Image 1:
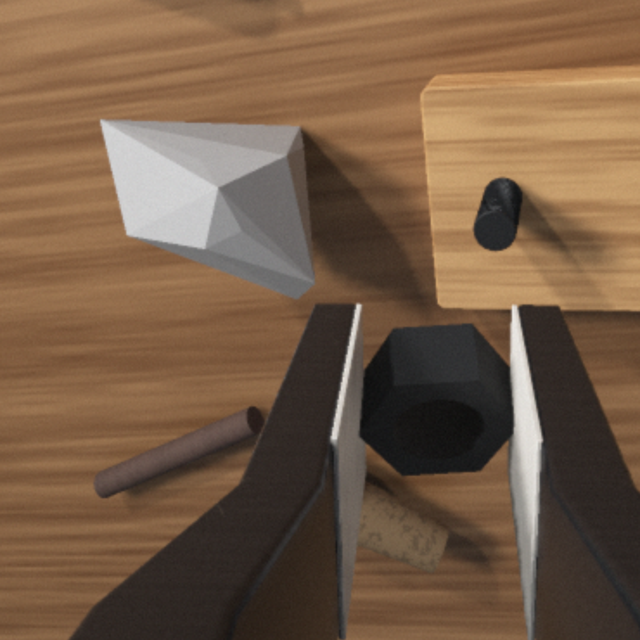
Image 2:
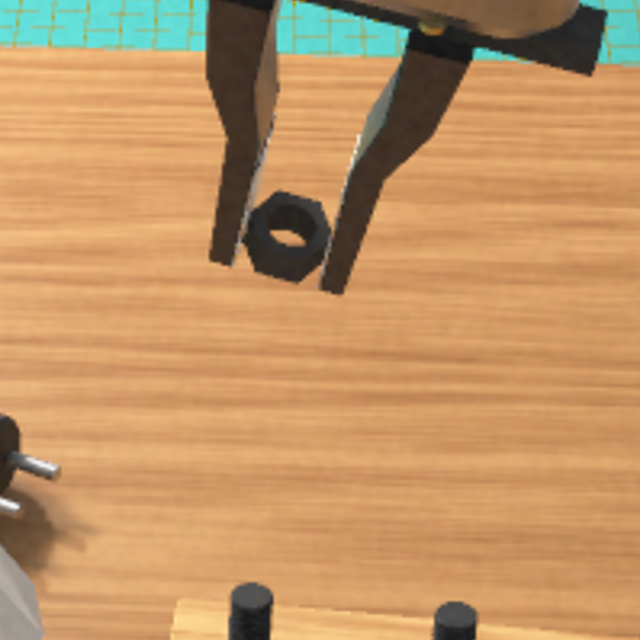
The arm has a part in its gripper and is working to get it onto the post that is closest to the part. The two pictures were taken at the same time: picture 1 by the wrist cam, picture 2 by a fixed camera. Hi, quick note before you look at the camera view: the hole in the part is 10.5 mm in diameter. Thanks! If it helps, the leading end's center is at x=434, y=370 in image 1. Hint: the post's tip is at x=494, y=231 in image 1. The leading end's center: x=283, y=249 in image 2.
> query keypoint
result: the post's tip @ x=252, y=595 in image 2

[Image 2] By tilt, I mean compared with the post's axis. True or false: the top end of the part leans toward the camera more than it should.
True
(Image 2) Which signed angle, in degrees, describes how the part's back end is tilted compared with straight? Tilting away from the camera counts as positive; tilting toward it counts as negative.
-20°
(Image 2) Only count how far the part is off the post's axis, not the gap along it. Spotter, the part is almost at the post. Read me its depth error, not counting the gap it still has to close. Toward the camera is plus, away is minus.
-14.7 mm
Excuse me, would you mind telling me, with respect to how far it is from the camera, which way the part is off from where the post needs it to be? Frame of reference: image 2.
Too far from the camera
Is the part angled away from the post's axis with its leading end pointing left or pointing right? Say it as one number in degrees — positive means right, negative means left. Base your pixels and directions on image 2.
-10
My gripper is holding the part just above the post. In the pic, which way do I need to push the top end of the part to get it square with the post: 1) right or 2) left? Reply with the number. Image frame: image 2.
2
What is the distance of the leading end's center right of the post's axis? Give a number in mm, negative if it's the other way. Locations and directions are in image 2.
1.7
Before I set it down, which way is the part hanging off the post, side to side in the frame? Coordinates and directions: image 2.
Right
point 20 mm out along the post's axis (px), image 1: x=485, y=269
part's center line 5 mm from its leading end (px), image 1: x=437, y=404
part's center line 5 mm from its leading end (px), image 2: x=288, y=235
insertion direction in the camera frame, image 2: [0.00, 0.70, 0.71]
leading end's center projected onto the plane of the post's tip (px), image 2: x=262, y=555
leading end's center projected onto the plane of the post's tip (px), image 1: x=494, y=168
